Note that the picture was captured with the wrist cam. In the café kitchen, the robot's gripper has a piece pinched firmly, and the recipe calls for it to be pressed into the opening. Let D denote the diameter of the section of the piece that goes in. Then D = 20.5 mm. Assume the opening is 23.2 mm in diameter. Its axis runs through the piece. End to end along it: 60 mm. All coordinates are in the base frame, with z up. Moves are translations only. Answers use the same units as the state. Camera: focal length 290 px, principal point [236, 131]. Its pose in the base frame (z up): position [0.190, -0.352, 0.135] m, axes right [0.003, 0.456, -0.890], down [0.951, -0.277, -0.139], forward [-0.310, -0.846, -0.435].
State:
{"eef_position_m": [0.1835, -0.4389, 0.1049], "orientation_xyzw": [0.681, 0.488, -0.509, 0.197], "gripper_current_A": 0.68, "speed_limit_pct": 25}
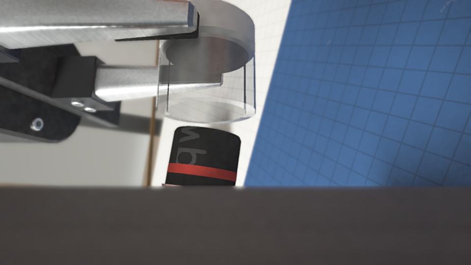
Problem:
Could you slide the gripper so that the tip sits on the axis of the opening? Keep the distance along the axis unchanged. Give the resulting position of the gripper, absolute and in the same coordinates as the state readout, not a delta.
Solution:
[0.1839, -0.4355, 0.1069]
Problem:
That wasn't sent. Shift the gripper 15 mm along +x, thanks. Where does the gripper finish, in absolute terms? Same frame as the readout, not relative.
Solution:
[0.1985, -0.4389, 0.1049]
